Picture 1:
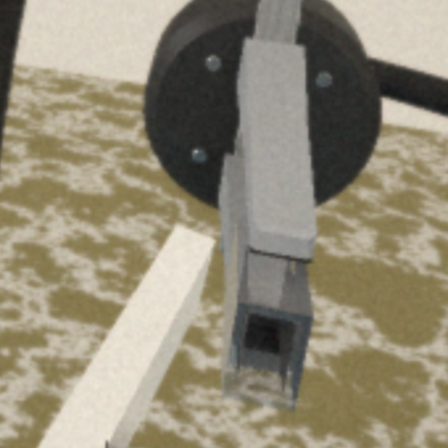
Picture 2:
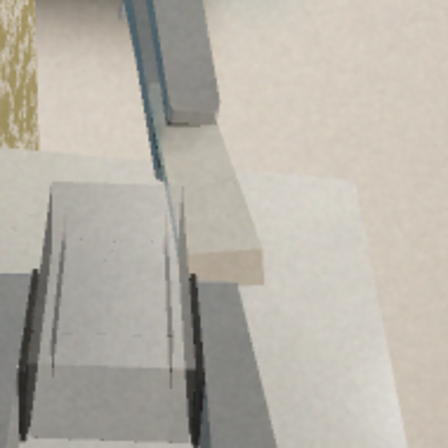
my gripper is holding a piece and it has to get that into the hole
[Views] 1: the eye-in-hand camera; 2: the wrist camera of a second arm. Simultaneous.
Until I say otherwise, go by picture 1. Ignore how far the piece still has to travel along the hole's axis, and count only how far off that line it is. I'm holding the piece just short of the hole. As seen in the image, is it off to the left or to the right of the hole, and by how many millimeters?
To the left, 15.5 mm
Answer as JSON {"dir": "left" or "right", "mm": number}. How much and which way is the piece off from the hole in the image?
{"dir": "left", "mm": 15.5}
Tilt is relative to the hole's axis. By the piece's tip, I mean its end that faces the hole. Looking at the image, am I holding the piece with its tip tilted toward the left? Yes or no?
No
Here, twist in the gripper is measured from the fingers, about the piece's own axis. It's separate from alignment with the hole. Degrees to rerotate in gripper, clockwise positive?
-9°
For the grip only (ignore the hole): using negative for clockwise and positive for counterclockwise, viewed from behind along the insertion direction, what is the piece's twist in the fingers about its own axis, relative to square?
-9°
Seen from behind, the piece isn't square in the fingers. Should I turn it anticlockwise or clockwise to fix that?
anticlockwise
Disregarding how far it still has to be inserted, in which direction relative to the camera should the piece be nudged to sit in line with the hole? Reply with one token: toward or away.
away
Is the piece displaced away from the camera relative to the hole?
No
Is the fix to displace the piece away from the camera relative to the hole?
Yes
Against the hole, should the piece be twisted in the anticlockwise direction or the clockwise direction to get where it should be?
anticlockwise
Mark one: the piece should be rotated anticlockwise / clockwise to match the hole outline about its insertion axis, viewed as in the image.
anticlockwise
